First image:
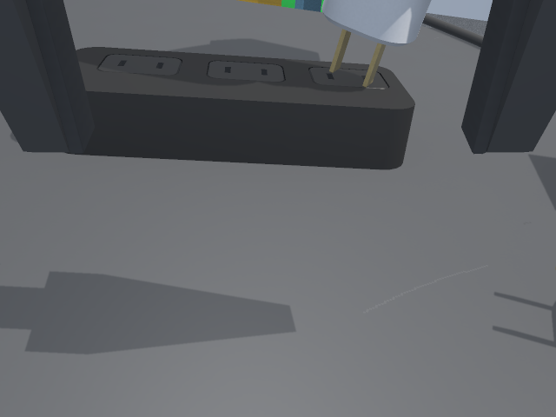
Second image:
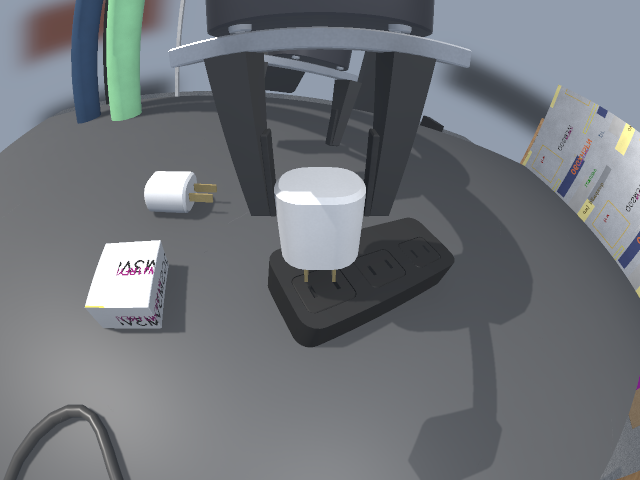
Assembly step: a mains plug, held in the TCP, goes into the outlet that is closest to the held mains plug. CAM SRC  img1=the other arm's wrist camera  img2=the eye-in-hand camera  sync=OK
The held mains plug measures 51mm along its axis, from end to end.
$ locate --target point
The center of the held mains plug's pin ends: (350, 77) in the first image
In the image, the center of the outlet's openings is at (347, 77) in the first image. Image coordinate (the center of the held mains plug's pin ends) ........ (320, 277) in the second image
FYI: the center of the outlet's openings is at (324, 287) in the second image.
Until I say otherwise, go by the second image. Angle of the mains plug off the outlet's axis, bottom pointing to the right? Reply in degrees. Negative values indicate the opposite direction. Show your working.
Bottom at (320, 277)
50 mm back along its center line: (320, 182)
If it were straight, that would be at (347, 186)
The difference has a component of 27.9 px to the left
At about 2.9 px/mm, that's 27.9 / 2.9 = 9.6 mm
Its rear end leans asin(9.6 / 50) = 11° that way, so its bottom points to the right
=> 11

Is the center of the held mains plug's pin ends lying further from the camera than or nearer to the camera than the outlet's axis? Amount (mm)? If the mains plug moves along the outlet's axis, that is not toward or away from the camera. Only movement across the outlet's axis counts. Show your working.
The second image: bottom at (320, 277), outlet at (324, 287)
The first image: bottom at (350, 77), outlet at (347, 77)
Let g be the gap along the axis, d the offset away from the second image's camera, and s the offset to the right in the second image
s ≈ -3.5 mm
In the second image it looks 3.8 mm out along the axis: 0.62 g + 0.79 d + 0.02 s = 3.8
In the first image it looks 0.0 mm out along the axis: 0.96 g - 0.24 d + 0.15 s = 0.0
Solving: g = 1.5 mm, d = 3.7 mm
=> further, 3.7 mm

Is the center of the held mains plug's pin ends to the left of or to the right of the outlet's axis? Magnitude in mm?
left, 3.5 mm

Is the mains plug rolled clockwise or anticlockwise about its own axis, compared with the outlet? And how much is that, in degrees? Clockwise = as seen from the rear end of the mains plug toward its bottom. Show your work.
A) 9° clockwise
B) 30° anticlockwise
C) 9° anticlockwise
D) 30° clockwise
Across its bottom, its midline runs from (305, 277) to (334, 277)
Matched to the outlet, that would run from (306, 283) to (332, 271)
So it's rolled about 30° clockwise
=> D
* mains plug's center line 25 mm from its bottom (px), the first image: (374, 6)
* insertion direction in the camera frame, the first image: [-0.08, 0.86, 0.50]
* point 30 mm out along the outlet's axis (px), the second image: (340, 241)
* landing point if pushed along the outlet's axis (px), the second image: (319, 279)
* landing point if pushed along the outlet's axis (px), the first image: (349, 81)

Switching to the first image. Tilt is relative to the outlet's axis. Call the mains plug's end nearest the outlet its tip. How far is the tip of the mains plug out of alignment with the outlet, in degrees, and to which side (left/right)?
10 degrees, left

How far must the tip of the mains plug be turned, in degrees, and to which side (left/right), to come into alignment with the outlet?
10 degrees, right
